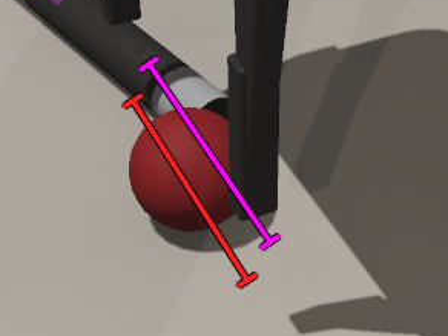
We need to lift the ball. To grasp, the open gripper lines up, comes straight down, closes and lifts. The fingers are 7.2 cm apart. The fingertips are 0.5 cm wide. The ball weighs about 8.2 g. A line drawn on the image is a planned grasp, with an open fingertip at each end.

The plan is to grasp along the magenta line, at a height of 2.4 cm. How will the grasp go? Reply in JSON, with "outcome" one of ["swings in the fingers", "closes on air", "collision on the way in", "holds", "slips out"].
{"outcome": "slips out"}
